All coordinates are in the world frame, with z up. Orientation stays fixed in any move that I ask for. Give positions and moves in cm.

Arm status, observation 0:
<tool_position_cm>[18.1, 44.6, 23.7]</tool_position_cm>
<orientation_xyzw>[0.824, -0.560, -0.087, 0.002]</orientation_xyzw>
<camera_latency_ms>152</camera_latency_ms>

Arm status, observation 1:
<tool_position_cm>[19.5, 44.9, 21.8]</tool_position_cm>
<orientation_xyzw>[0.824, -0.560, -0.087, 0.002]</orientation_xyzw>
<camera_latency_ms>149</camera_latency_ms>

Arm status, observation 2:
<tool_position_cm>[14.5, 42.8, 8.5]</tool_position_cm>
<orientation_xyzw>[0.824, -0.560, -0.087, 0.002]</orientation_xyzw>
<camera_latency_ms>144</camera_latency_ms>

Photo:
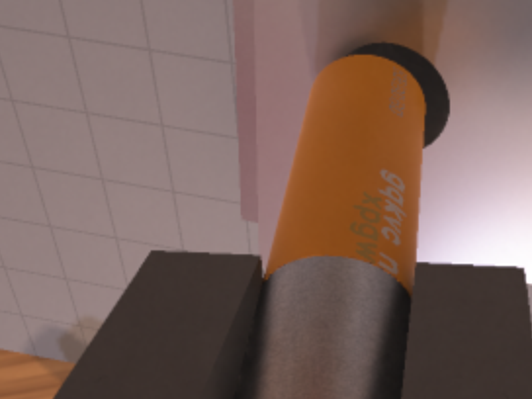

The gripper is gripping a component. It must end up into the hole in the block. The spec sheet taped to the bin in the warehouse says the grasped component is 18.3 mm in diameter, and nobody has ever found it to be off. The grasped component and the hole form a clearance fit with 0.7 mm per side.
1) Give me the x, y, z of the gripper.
[14.5, 42.8, 8.5]
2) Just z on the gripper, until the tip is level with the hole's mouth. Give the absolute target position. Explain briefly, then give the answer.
Now at [14.5, 42.8, 8.5]
Move by [0.0, 0.0, -0.2]
x: 14.5 + 0.0 = 14.5
y: 42.8 + 0.0 = 42.8
z: 8.5 - 0.2 = 8.3
So: [14.5, 42.8, 8.3]
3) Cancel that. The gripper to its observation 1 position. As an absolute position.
[19.5, 44.9, 21.8]
